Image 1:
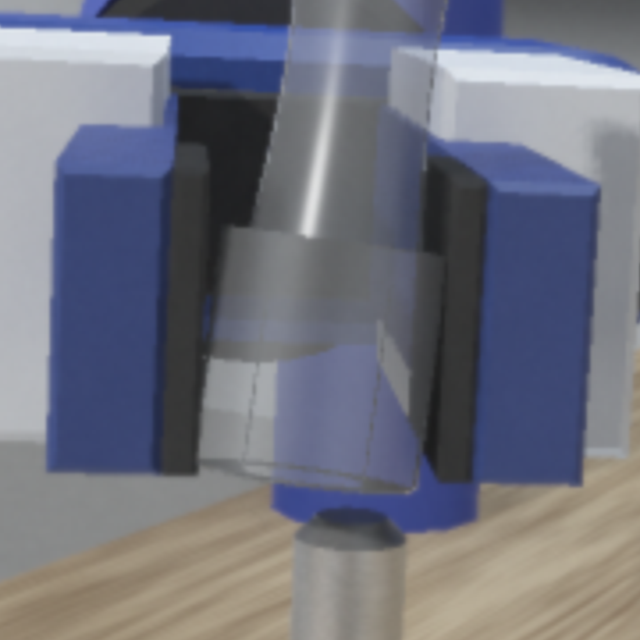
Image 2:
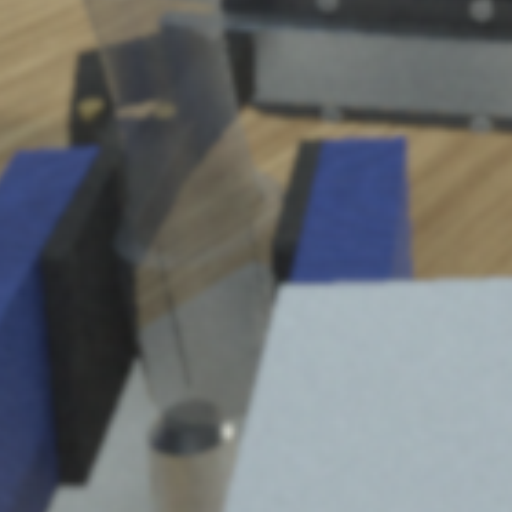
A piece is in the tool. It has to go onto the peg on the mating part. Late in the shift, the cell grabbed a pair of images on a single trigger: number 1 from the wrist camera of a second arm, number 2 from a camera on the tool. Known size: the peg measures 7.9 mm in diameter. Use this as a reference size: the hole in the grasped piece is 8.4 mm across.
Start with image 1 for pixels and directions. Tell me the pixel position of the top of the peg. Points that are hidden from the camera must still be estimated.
[352, 515]
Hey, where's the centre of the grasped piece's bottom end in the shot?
[303, 476]
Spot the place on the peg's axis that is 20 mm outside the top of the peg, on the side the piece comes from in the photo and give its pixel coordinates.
[366, 228]
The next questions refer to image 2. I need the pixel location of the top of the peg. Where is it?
[189, 414]
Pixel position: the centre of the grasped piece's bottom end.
[230, 365]
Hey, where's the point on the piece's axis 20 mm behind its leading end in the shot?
[190, 176]
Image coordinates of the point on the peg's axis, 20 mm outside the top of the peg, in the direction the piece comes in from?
[175, 208]
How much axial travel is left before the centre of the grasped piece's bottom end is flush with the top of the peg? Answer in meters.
0.003 m
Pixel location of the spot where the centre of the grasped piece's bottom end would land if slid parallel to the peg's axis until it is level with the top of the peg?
[233, 398]
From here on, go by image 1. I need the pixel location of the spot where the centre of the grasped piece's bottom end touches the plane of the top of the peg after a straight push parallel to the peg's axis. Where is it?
[301, 522]
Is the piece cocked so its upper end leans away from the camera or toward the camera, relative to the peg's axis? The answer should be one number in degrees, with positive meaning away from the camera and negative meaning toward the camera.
7.4
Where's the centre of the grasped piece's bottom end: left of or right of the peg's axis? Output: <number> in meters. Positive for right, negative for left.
-0.003
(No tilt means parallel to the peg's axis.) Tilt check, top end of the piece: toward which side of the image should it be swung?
Left
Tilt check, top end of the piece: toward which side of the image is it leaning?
Right
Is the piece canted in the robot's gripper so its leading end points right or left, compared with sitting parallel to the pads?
Left
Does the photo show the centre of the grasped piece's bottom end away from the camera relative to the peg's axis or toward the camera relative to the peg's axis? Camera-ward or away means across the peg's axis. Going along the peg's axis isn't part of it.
Toward
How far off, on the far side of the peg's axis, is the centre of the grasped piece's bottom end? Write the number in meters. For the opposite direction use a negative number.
-0.003
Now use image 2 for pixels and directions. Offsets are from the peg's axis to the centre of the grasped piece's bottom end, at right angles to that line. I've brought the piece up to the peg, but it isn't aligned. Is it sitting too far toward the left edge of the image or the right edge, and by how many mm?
The right edge, 4 mm
